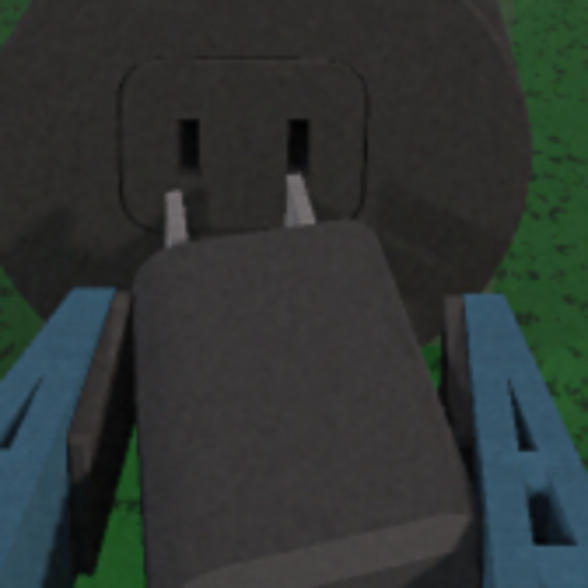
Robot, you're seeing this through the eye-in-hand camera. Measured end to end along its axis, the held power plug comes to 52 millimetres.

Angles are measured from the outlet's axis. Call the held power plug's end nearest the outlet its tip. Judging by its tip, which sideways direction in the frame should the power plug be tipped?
Right
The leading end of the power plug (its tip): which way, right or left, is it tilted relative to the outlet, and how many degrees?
Left, 13°
